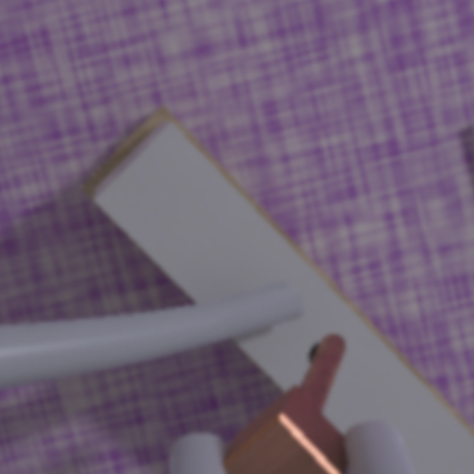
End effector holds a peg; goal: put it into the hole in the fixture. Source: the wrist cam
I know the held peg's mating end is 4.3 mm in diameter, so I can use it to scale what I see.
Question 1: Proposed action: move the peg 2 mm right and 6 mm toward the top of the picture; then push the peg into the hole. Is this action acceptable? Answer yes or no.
No. That move goes the wrong way. Tilt the peg's tail end 16° right and 4° toward the top of the picture, pivoting on its tip. Shift the peg 2 mm right and 6 mm toward the bottom of the picture. Then push it straight in.
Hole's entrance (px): [322, 356]
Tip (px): [333, 346]
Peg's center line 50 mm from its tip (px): [290, 446]
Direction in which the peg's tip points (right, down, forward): [0.23, -0.27, 0.93]
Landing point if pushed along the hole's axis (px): [314, 326]
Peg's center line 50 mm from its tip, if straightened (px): [409, 424]
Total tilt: 17°
